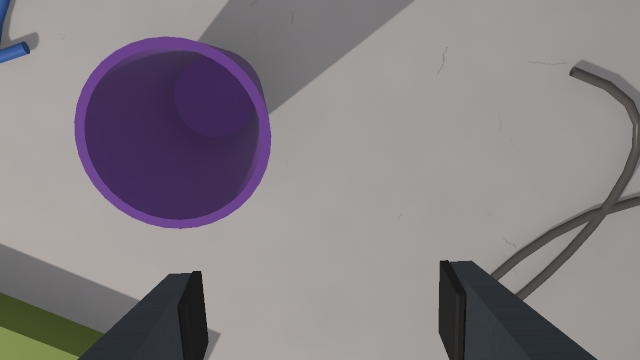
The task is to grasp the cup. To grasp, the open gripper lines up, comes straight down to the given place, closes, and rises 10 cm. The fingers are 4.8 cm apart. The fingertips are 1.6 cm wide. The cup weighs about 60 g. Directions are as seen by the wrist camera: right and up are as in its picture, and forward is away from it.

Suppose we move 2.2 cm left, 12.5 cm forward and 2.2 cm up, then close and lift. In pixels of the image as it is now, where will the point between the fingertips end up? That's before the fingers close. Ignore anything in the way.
[268, 186]

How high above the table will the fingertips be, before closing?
6.7 cm

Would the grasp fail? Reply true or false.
true
